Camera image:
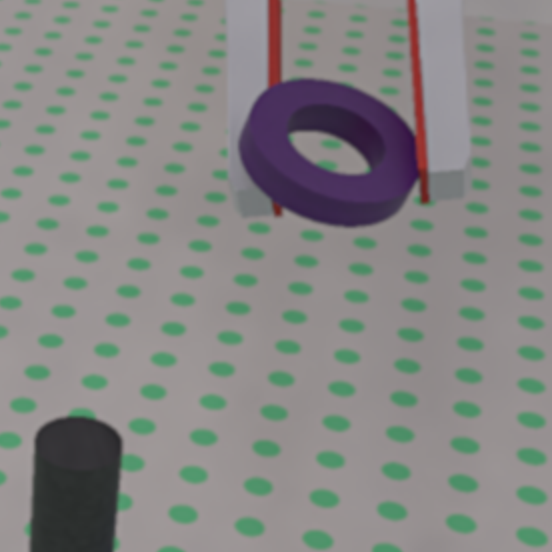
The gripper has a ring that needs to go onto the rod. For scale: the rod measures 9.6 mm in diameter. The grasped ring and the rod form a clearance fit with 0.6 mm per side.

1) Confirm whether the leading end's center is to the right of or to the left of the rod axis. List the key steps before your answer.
Leading end at (322, 165), rod at (78, 442)
Gap along the axis ≈ 24.0 mm
Pushed straight on, it lands at (293, 349)
Its miss has a component of 202.4 px to the right
Scale that way ≈ 9.11 px/mm
Offset = 202.4 / 9.11 = 22.2 mm
=> right
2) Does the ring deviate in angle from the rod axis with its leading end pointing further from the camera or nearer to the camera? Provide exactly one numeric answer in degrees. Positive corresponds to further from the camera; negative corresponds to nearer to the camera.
+13
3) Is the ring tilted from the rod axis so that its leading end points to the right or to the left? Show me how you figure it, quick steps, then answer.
Leading end at (322, 165)
10 mm back along its center line: (357, 95)
If it were straight, that would be at (336, 80)
The difference has a component of 22.2 px to the right
At about 10.03 px/mm, that's 22.2 / 10.03 = 2.2 mm
Its top leans asin(2.2 / 10) = 13° that way, so its leading end points to the left
=> left
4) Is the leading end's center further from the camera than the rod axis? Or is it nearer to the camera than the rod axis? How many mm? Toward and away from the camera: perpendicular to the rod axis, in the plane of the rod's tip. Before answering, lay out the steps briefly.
Leading end at (322, 165), rod at (78, 442)
Gap along the axis ≈ 24.0 mm
Pushed straight on, it lands at (293, 349)
Its miss has a component of 116.7 px further from the camera
Scale that way ≈ 5.19 px/mm
Offset = 116.7 / 5.19 = 22.5 mm
=> 22.5 mm further
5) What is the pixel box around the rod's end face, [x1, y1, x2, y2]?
[34, 415, 123, 470]
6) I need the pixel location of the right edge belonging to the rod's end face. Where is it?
(123, 447)
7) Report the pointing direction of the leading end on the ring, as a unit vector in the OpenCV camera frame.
[-0.14, 0.62, 0.77]
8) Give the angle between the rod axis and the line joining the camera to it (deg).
52
